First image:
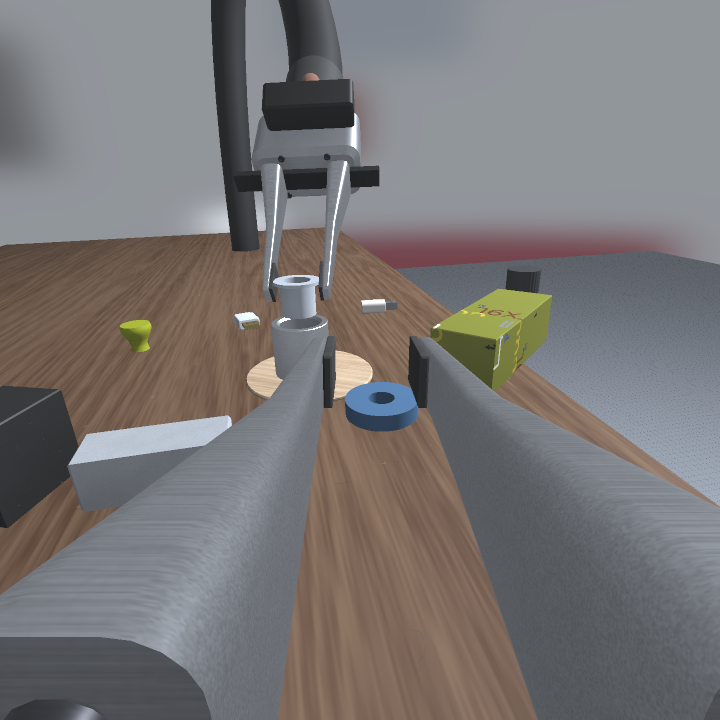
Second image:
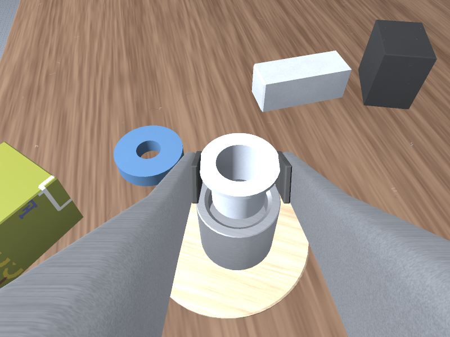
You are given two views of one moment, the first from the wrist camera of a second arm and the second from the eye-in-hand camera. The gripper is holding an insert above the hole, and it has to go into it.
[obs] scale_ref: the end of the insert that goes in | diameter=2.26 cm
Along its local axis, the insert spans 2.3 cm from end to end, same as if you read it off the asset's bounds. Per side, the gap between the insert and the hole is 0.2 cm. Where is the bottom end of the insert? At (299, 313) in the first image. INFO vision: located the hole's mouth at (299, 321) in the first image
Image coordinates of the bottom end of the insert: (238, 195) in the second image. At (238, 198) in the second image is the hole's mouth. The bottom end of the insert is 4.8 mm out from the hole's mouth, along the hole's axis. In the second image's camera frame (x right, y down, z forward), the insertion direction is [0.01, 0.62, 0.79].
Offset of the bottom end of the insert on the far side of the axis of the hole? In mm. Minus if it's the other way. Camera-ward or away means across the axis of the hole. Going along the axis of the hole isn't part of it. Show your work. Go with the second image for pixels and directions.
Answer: The second image: leading end at (238, 195), hole at (238, 198)
The first image: leading end at (299, 313), hole at (299, 321)
Let g be the gap along the axis, d the offset away from the second image's camera, and s the offset to the right in the second image
s ≈ 0.1 mm
In the second image it looks 1.2 mm out along the axis: 0.55 g + 0.84 d = 1.2
In the first image it looks 5.1 mm out along the axis: 0.95 g - 0.29 d + 0.07 s = 5.1
Solving: g = 4.8 mm, d = -1.7 mm
Final answer: -1.7
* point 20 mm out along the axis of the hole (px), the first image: (297, 292)
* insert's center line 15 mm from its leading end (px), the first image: (297, 291)
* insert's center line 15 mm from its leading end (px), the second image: (239, 174)
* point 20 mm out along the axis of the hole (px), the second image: (239, 170)
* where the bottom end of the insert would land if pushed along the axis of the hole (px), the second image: (238, 202)
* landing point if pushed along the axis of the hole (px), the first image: (299, 320)
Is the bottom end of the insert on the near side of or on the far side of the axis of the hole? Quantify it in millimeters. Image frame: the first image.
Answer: 1.7 mm to the far side
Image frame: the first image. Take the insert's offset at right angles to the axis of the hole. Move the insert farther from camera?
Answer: No
